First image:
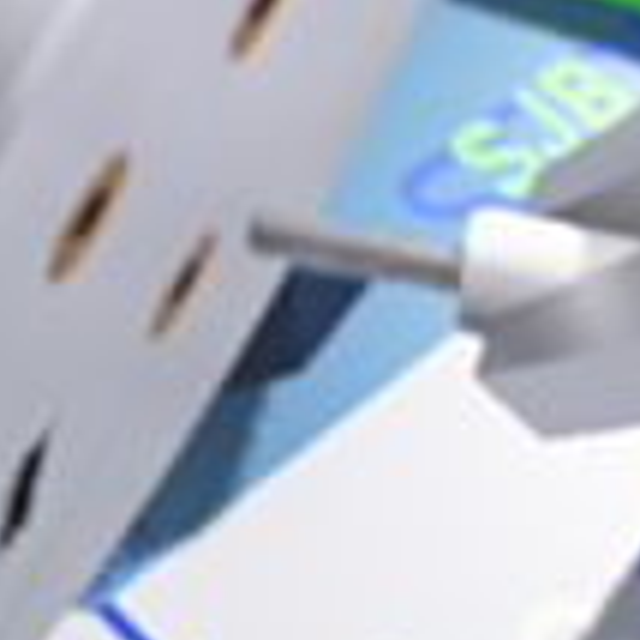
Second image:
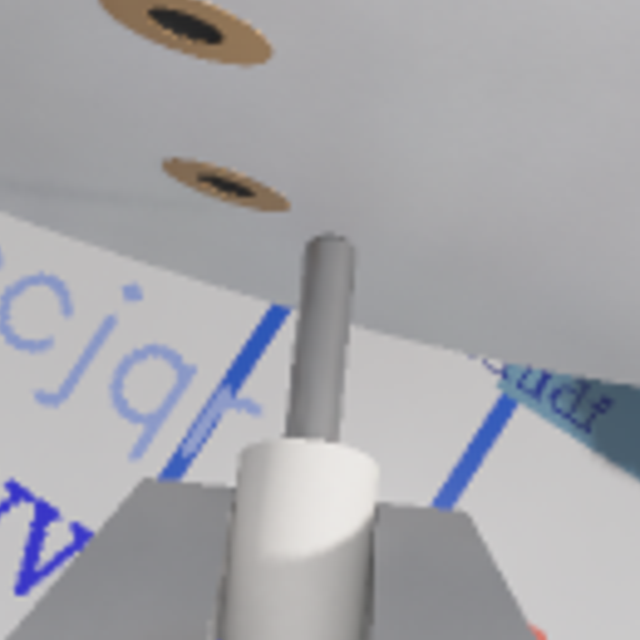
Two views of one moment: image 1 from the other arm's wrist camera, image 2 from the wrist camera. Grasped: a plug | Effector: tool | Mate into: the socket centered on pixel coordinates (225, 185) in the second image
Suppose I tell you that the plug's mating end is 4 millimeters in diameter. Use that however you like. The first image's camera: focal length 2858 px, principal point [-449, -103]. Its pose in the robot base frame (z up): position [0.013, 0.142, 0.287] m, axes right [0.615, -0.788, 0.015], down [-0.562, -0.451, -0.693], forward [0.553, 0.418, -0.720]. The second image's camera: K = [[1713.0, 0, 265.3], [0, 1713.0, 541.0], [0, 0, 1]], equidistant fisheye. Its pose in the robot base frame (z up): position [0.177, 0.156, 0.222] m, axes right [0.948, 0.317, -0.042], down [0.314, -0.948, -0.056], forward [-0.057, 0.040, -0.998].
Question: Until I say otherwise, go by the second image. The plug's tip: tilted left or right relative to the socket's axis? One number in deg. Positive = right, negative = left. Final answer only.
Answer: -11
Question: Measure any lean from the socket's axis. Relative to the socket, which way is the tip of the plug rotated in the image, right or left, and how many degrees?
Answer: Left, 11 degrees
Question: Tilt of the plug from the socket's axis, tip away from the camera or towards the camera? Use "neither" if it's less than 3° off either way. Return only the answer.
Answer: Away
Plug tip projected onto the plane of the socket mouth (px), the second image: [338, 222]
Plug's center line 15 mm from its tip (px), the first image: [433, 265]
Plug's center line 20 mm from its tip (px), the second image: [306, 490]
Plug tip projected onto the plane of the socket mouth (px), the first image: [234, 220]
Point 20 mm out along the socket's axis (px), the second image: [140, 432]
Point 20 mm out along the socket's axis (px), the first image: [403, 413]
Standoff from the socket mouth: 1.7 mm
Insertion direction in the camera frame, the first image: [-0.79, -0.45, 0.42]
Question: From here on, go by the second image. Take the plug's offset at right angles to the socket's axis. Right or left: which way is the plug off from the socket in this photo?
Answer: It's off to the right.
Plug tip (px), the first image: [252, 230]
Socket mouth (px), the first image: [183, 285]
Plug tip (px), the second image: [331, 243]
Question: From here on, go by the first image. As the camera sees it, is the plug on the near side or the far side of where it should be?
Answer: the far side
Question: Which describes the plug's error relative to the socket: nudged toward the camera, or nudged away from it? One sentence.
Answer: It's nudged away from the camera.
